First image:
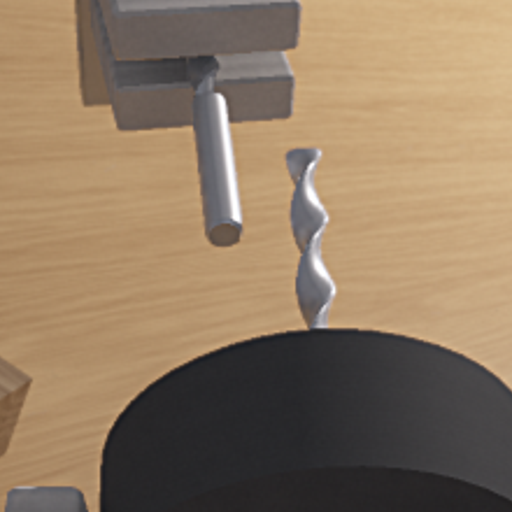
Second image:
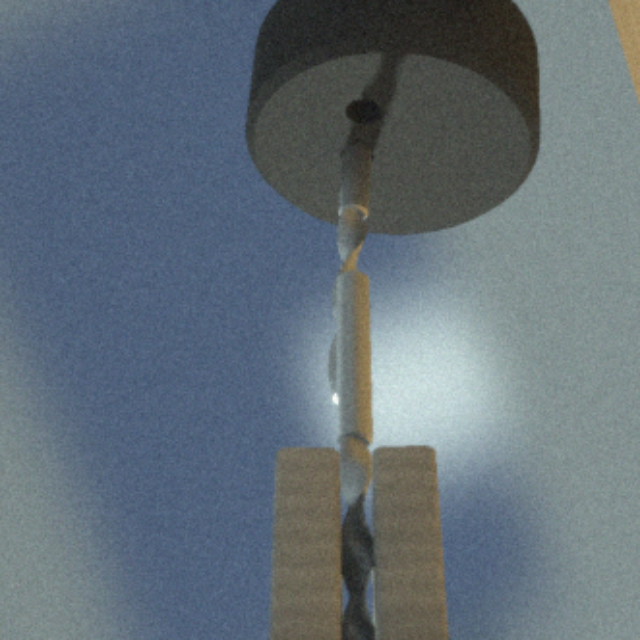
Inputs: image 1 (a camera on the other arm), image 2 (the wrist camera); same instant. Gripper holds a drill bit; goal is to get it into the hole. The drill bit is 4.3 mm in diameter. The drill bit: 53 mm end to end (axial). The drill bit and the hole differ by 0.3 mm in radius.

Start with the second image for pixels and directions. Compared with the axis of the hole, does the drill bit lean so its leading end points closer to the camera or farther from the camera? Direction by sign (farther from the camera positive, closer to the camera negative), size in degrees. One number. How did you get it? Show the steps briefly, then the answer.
Leading end at (352, 278)
30 mm back along its center line: (356, 489)
If it were straight, that would be at (338, 494)
The difference has a component of 5.3 px closer to the camera
At about 3.13 px/mm, that's 5.3 / 3.13 = 1.7 mm
Its back end leans asin(1.7 / 30) = 3° that way, so its leading end points farther from the camera
Final answer: 3
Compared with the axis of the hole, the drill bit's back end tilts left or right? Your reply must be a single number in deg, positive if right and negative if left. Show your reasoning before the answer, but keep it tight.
Leading end at (352, 278)
30 mm back along its center line: (356, 489)
If it were straight, that would be at (338, 494)
The difference has a component of 17.1 px right
At about 8.59 px/mm, that's 17.1 / 8.59 = 2.0 mm
Its back end leans asin(2.0 / 30) = 4° that way, so its leading end points left
Final answer: 4
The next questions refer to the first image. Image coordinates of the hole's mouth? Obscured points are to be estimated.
(232, 435)
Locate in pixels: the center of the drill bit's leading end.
(224, 235)
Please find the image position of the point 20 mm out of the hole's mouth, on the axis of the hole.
(226, 285)
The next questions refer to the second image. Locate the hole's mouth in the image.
(363, 112)
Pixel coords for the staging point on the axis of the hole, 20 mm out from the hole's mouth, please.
(355, 230)
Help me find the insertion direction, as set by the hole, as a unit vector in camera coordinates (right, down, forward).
[0.05, -0.91, 0.41]
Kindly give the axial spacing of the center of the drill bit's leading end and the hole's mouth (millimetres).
27.5 mm
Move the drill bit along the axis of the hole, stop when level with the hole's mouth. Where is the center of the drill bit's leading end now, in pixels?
(363, 112)
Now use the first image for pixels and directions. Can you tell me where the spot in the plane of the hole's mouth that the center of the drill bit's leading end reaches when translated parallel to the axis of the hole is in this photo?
(232, 435)
